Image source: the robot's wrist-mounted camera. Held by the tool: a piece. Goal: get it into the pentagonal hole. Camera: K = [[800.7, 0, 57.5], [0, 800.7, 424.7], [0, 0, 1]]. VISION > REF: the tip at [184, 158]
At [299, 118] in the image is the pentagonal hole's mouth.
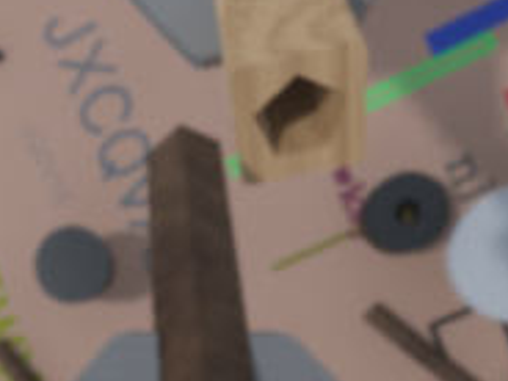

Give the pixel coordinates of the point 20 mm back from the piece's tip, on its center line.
[194, 262]
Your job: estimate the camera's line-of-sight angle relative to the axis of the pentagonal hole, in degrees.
31.0
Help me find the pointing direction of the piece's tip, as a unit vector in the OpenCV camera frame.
[0.05, -0.76, 0.64]
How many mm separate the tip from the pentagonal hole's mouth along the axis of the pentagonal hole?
0 mm
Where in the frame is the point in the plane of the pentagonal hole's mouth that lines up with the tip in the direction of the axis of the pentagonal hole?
[184, 157]
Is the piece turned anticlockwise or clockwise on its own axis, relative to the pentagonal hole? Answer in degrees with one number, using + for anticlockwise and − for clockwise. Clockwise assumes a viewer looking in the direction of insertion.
-2.5
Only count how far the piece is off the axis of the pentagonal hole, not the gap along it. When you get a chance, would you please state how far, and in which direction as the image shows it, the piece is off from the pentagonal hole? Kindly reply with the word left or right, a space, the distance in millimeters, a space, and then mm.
left 14 mm
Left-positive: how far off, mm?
14 mm
